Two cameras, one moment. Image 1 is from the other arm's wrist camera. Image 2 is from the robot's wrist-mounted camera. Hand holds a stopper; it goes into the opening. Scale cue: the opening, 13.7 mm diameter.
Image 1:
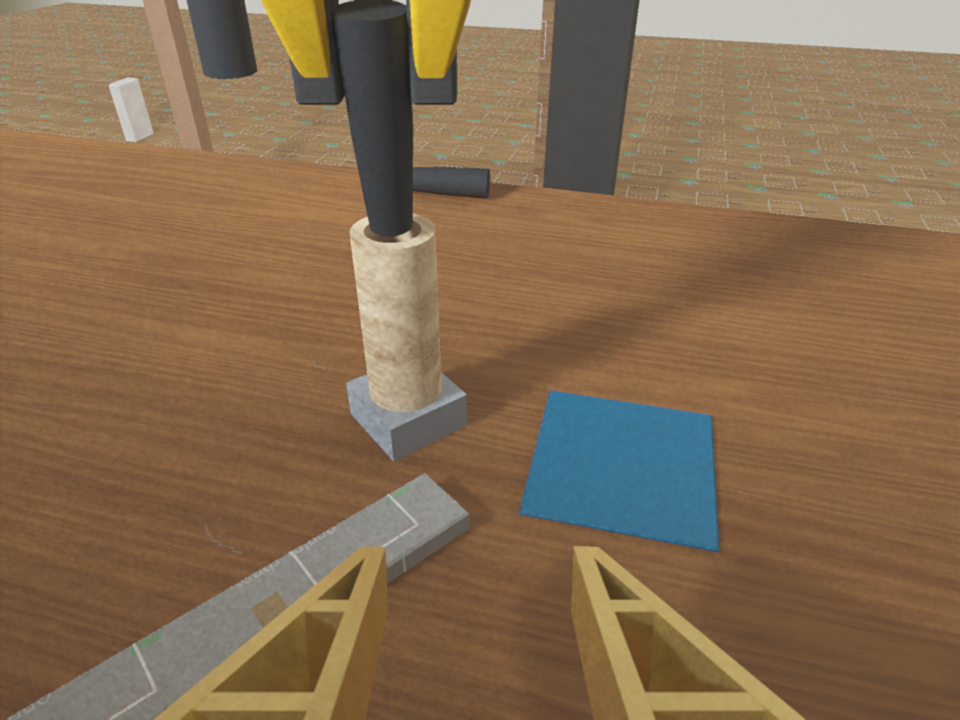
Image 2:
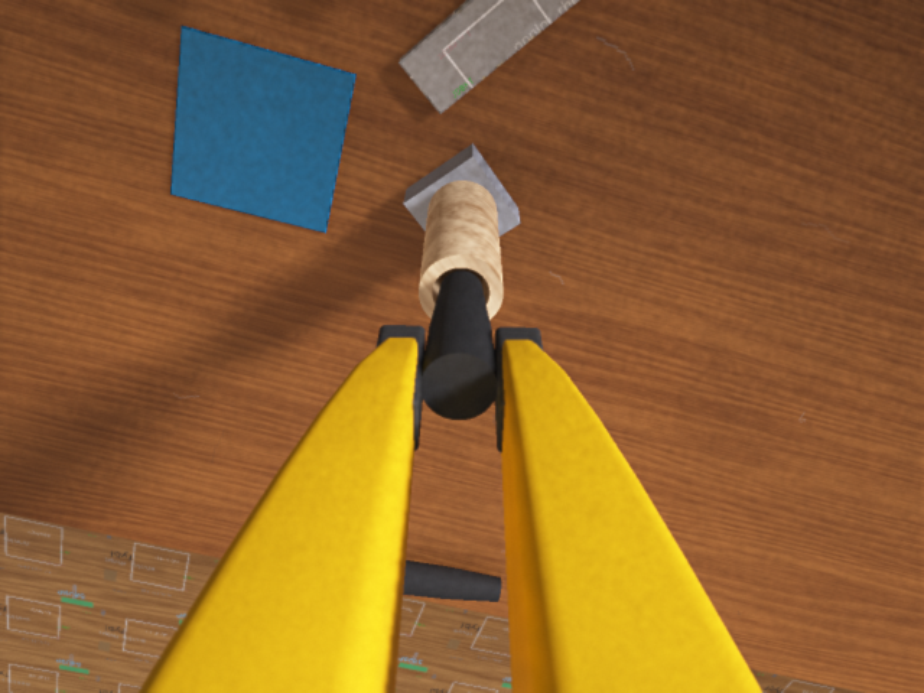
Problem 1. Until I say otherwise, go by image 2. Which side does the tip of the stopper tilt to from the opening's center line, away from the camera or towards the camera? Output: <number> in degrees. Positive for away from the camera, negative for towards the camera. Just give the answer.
6

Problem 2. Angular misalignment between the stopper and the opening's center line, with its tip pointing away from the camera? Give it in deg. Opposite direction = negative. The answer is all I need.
6

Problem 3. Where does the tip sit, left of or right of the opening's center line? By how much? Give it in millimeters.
0.0 mm

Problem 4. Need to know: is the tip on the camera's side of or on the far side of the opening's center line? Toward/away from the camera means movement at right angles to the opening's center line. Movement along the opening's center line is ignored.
camera's side

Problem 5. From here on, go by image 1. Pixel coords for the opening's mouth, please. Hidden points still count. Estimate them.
[392, 229]

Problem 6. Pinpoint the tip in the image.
[391, 225]

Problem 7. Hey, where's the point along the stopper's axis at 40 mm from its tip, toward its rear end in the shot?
[373, 39]

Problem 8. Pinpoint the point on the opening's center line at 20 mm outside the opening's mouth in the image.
[385, 144]

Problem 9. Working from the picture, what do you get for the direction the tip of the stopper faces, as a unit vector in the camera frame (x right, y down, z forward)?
[-0.01, 0.73, 0.69]

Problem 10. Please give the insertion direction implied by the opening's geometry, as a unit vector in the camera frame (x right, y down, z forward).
[0.00, 0.80, 0.60]

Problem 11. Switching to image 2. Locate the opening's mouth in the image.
[461, 293]

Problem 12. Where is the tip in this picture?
[461, 290]

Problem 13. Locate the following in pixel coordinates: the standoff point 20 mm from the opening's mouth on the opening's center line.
[460, 338]

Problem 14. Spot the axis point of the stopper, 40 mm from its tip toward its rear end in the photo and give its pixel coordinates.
[459, 373]

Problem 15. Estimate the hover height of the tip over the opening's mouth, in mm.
2.1 mm

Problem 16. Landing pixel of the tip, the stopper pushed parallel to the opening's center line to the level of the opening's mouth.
[461, 286]

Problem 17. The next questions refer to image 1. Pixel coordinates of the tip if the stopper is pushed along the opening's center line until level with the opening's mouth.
[391, 233]

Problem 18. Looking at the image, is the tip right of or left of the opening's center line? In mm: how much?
left, 0.3 mm

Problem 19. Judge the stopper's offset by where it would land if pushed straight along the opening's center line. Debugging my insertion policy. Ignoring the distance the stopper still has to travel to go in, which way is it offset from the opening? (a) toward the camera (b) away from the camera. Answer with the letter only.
a
